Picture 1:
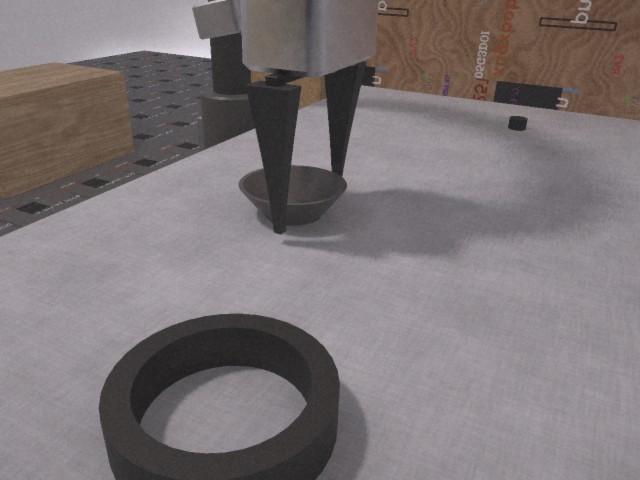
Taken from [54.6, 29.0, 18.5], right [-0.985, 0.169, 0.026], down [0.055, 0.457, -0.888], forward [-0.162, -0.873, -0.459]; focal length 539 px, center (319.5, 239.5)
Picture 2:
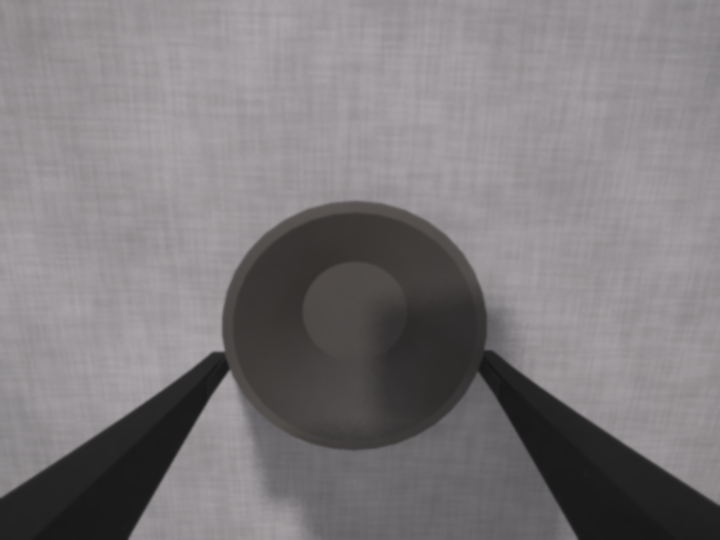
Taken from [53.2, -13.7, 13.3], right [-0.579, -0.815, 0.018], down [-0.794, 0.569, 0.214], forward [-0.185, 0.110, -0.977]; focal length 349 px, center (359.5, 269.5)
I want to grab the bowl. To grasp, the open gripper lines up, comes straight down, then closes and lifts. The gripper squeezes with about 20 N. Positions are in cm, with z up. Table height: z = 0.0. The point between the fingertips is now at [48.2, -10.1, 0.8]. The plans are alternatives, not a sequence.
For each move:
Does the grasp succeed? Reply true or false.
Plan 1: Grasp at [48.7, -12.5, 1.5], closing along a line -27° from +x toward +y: true
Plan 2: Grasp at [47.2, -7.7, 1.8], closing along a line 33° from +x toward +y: false
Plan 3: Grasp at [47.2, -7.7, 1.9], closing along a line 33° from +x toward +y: false
